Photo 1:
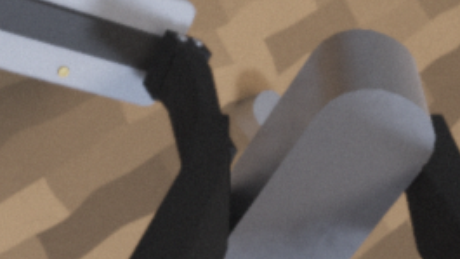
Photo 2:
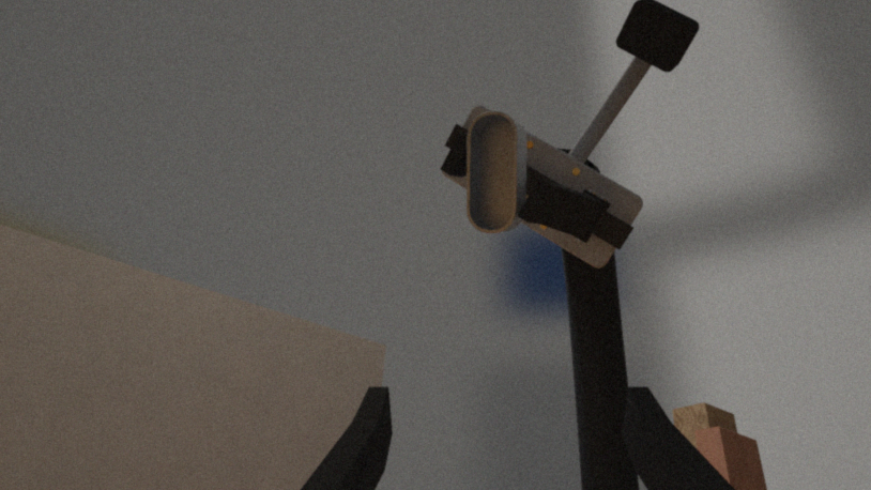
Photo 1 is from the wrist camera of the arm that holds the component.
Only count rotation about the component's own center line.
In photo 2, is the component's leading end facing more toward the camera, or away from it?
Toward
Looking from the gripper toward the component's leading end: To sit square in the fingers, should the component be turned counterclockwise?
Yes
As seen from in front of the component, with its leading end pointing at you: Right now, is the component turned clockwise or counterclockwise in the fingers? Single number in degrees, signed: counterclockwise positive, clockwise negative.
29
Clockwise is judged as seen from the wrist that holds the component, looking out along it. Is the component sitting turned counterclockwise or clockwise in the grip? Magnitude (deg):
Clockwise, 29°
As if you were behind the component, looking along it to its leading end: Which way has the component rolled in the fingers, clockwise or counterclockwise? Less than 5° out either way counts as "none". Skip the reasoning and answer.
Clockwise
